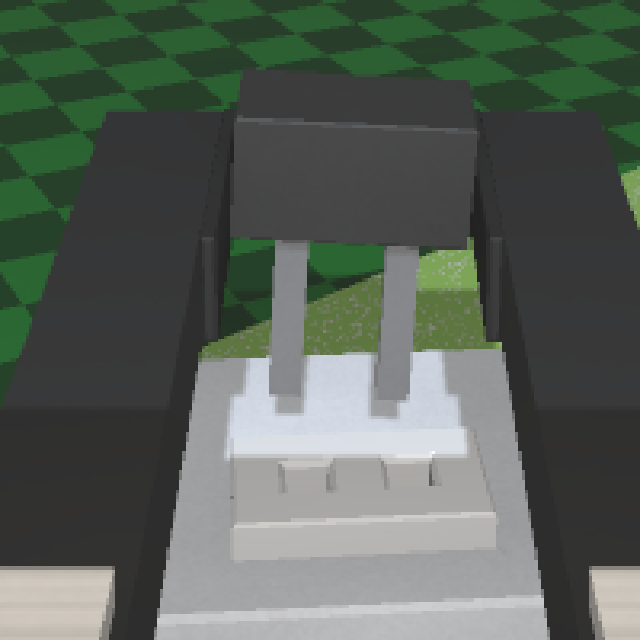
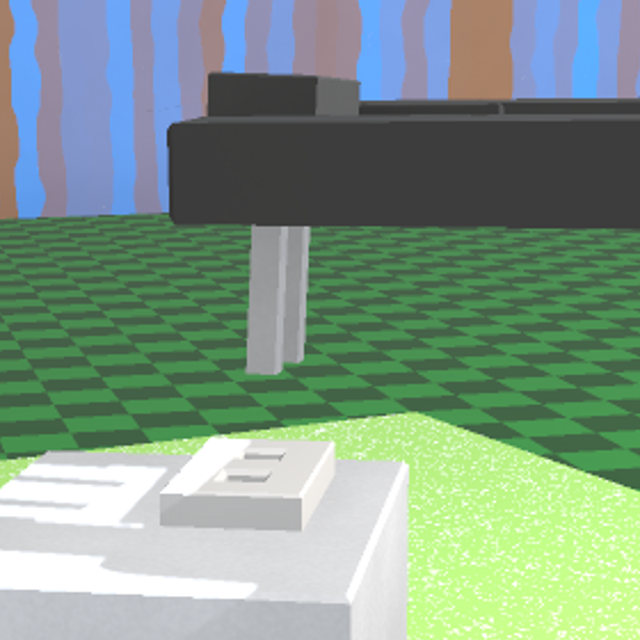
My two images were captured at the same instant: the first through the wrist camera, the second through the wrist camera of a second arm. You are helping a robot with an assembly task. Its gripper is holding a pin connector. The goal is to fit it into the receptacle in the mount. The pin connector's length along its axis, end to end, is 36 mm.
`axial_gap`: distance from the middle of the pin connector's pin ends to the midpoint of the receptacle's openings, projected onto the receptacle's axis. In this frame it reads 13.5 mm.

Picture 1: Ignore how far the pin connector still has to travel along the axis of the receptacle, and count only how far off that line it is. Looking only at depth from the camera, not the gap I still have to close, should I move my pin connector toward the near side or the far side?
Toward the far side.
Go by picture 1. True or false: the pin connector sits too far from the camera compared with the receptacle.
False
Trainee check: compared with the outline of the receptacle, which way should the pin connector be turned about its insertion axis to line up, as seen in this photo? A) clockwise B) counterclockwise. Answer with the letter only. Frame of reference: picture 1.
B
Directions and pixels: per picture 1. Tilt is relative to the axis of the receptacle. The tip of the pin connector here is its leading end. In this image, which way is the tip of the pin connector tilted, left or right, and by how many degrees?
Left, 3 degrees
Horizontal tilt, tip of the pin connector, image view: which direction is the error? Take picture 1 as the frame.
Left
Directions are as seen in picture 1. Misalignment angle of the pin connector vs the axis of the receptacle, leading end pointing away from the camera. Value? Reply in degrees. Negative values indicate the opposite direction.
2
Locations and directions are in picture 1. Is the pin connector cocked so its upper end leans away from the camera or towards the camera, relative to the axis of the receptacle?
Towards
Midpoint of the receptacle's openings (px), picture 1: [358, 473]
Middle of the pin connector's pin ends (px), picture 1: [338, 388]
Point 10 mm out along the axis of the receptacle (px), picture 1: [359, 397]
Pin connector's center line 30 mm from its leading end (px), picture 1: [353, 146]
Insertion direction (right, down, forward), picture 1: [0.00, 0.96, 0.27]
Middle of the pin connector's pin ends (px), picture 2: [275, 366]
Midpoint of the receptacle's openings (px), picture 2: [252, 464]
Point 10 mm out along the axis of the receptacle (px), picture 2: [251, 388]
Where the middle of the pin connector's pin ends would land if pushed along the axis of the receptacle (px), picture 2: [276, 469]
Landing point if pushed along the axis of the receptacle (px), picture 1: [338, 493]
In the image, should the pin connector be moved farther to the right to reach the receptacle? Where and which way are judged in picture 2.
No
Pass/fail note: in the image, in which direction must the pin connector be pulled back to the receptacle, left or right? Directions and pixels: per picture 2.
Left
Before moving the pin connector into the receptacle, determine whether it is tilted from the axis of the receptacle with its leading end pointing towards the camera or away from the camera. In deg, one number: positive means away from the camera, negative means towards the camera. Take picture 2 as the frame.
-3
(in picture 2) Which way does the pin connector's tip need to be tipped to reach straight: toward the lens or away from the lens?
Away from the lens, by 3°.
